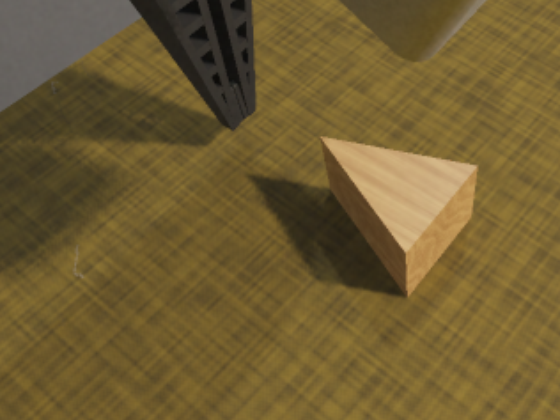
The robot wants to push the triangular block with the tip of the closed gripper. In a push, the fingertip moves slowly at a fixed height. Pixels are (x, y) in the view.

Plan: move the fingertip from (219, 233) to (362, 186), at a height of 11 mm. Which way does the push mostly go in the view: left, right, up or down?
right

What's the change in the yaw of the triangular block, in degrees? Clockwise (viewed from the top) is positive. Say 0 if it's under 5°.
32
